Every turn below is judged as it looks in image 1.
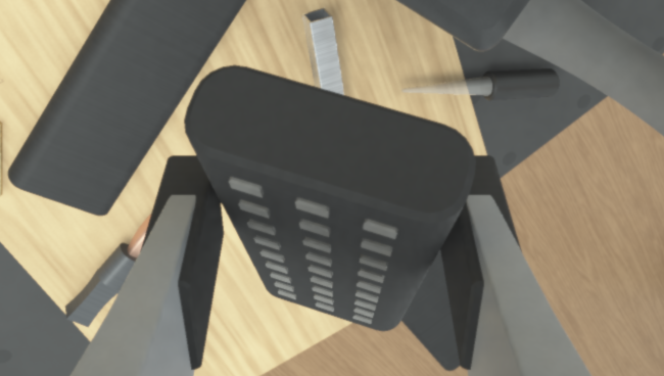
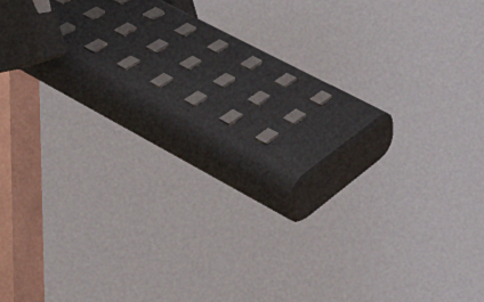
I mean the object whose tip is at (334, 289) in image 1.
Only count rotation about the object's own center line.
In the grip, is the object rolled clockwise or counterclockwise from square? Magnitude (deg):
18 degrees clockwise
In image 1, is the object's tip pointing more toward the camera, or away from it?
Away
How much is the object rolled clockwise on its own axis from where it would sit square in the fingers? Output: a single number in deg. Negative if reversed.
+18
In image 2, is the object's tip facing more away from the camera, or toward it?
Toward
